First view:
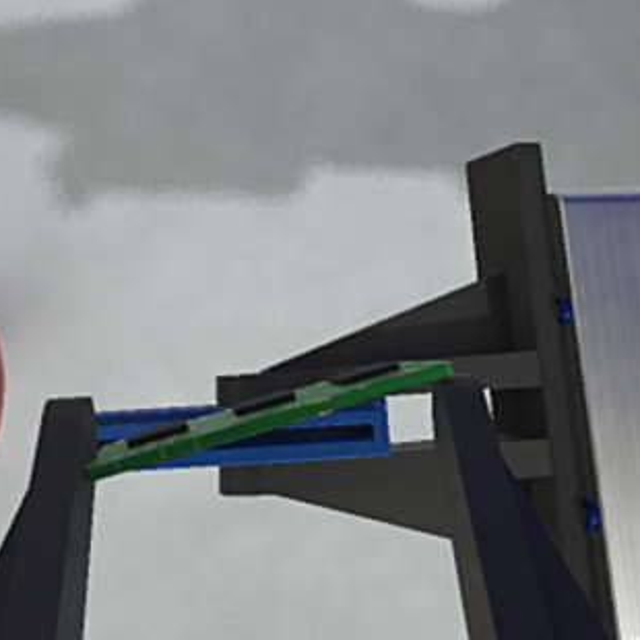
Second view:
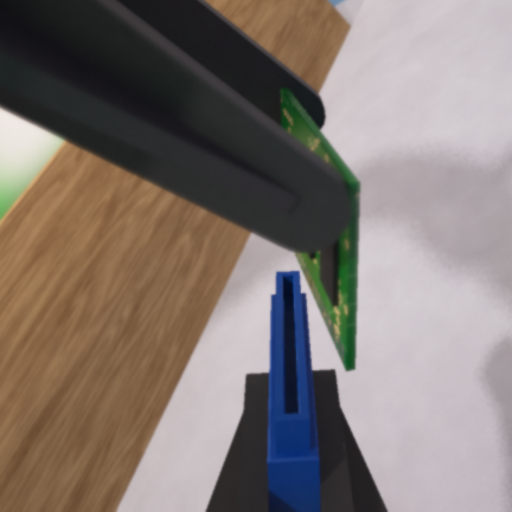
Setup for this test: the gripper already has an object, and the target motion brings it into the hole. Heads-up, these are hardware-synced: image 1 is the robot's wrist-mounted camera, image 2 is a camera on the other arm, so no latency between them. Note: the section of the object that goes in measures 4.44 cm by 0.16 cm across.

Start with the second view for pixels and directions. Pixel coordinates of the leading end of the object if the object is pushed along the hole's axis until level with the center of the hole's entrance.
(315, 343)
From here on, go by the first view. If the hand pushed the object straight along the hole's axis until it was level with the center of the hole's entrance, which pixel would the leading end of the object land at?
(255, 404)
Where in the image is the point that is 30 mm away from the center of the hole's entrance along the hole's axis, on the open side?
(223, 457)
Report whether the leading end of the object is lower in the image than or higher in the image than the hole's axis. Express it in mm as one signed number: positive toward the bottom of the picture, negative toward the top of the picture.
-5.2
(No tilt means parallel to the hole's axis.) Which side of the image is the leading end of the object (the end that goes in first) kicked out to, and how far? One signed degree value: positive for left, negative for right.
4°
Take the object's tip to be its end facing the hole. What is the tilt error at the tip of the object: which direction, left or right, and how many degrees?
Left, 4°
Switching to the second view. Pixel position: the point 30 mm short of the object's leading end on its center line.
(313, 147)
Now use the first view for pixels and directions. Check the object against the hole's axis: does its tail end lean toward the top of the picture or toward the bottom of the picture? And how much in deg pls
0°
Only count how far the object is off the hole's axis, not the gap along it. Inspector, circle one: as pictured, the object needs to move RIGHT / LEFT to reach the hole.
Left
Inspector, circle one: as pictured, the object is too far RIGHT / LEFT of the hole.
Right
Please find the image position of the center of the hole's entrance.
(230, 439)
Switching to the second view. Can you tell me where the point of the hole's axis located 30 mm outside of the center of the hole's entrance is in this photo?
(285, 197)
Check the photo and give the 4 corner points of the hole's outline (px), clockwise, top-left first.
(283, 275), (292, 274), (298, 412), (285, 412)
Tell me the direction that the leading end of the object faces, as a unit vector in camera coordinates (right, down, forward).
[0.00, 0.91, 0.41]
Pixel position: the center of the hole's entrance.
(289, 331)
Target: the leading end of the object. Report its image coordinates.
(314, 290)
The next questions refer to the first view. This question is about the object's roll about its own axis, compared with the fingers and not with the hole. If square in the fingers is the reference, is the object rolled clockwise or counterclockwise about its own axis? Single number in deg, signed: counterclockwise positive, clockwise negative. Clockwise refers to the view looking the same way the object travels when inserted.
12
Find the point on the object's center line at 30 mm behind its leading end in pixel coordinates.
(272, 419)
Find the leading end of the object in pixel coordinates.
(254, 407)
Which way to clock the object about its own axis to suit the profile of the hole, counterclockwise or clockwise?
Clockwise
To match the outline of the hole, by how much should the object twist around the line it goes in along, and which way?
Clockwise, 12°.
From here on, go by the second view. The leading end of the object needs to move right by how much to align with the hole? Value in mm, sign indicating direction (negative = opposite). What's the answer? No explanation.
-5.1
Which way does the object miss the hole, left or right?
right
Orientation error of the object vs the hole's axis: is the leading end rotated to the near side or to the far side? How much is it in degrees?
Far side, 4°
